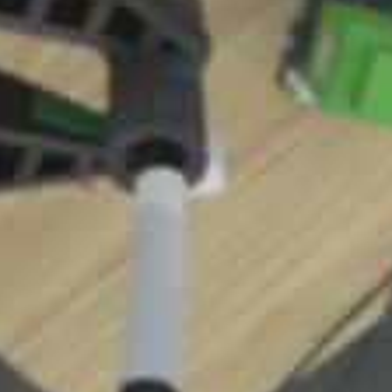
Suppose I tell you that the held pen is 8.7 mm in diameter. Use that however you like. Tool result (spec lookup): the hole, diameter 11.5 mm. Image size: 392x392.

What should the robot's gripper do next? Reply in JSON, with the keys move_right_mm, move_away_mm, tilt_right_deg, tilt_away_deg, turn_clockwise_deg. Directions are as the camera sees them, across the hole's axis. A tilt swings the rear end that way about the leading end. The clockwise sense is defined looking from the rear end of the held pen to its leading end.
{"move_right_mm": -0.8, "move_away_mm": 2.2, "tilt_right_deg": 3, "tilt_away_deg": 1, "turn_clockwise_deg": 0}
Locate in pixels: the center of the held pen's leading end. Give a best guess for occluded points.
[161, 183]
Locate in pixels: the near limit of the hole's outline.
[156, 138]
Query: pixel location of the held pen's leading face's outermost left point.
[142, 182]
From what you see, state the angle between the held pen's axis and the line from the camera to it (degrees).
43°
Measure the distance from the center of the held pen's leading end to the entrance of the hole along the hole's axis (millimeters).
8 mm
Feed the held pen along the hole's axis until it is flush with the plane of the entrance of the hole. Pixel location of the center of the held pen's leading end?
[160, 153]
